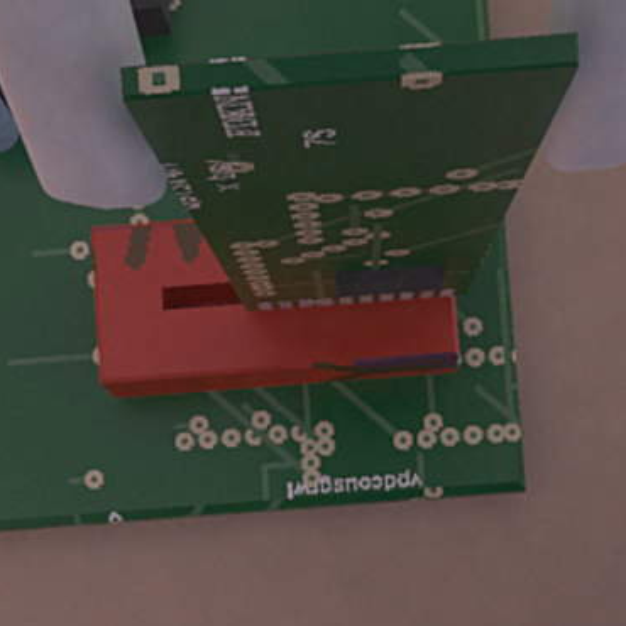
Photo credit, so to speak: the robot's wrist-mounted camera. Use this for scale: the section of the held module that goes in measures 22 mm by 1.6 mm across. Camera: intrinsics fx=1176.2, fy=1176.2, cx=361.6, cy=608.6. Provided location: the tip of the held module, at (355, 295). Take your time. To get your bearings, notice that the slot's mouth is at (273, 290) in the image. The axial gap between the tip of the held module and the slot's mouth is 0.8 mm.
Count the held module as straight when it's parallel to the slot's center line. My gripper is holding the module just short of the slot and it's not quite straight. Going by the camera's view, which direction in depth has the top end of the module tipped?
Toward the camera

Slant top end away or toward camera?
away

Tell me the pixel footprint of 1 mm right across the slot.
9.8

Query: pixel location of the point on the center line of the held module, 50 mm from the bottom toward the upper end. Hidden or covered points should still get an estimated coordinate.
(351, 144)

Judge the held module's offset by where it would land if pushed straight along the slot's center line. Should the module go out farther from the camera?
Yes

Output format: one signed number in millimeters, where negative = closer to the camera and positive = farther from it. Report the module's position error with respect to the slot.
-2.5

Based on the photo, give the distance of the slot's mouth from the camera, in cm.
12.4 cm

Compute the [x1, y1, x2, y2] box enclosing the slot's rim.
[161, 269, 386, 310]

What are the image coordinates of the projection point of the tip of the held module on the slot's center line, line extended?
(272, 287)

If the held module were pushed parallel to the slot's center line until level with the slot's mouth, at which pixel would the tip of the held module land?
(355, 297)

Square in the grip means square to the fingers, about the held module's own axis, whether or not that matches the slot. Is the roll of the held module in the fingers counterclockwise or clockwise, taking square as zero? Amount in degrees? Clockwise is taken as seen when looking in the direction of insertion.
0 deg

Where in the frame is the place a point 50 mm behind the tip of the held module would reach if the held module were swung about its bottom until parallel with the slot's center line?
(330, 29)

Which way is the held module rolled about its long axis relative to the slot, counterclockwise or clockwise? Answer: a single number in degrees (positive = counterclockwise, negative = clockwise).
0
